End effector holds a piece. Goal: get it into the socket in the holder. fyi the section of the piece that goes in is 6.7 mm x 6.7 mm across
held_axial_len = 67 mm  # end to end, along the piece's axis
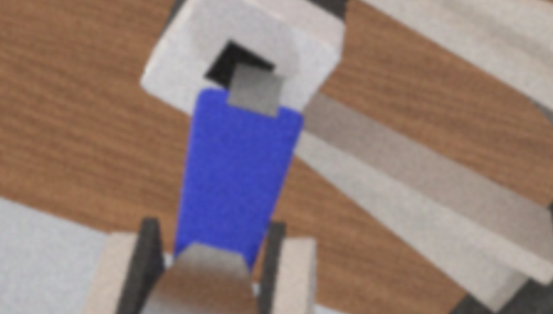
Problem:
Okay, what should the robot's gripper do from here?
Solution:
Twist the piece 16° clockwise, as seen from its tail end. Shift the piece 3 mm left and 2 mm closer to the camera. Then guide it straight in.

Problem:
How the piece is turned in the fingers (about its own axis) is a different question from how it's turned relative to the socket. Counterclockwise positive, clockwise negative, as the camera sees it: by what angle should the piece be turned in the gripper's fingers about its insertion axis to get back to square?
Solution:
16°

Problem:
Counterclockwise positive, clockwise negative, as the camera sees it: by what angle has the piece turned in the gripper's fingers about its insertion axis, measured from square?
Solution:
-16°

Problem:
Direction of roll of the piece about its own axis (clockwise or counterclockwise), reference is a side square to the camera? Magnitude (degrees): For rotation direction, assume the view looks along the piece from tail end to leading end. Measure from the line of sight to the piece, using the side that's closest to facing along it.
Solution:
3° clockwise
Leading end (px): (255, 88)
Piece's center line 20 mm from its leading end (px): (232, 181)
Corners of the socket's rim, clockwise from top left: (229, 38), (277, 65), (249, 103), (201, 77)
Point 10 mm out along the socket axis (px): (227, 114)
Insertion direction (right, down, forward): [0.03, -0.42, 0.91]
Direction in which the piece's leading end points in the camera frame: [0.03, -0.42, 0.91]

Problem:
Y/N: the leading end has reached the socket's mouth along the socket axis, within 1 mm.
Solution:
Yes
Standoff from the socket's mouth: 0 mm
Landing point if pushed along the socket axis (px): (255, 87)
